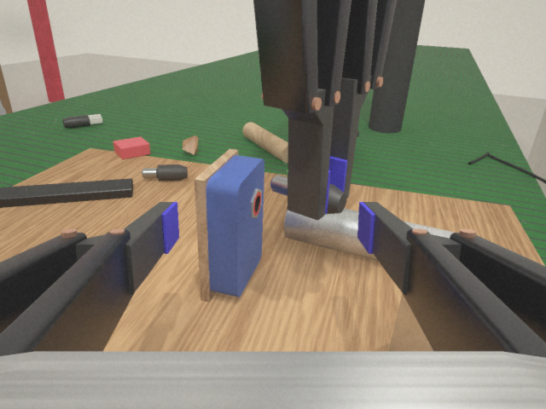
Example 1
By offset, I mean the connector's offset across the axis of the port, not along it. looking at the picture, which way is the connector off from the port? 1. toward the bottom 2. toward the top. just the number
2
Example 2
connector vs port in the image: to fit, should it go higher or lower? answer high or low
low
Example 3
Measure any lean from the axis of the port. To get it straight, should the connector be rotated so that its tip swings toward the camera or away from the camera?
Toward the camera
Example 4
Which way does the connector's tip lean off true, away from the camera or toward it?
Away
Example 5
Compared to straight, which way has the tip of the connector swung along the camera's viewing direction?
Away from the camera
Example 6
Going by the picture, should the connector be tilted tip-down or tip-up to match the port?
tip-down
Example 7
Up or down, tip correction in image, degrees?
Down 8°
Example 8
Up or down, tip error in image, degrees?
Up 8°
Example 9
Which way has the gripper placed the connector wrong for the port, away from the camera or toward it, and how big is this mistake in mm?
Toward the camera, 7.7 mm.
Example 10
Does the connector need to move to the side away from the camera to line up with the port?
Yes
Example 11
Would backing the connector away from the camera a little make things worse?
No
